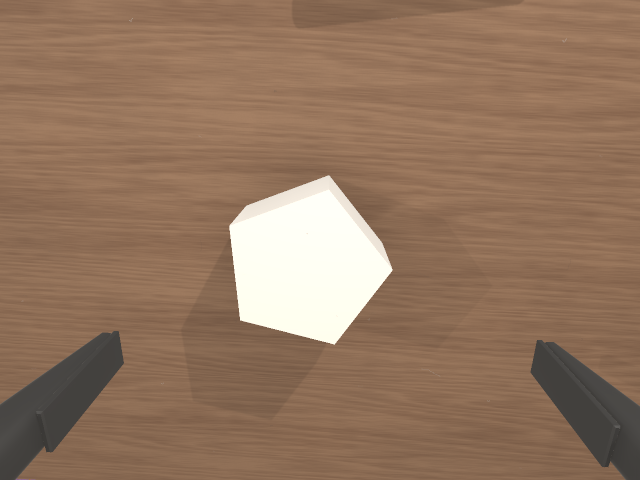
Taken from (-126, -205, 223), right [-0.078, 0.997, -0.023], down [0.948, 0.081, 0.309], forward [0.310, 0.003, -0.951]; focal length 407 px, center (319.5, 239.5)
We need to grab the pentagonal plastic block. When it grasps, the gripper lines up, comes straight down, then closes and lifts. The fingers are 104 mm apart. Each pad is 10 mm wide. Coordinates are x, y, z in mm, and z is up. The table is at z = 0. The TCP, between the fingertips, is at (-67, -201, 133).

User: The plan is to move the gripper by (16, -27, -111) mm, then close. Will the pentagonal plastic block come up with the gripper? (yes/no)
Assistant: no

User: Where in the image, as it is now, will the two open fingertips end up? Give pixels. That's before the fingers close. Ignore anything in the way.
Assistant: (174, 252) and (372, 255)
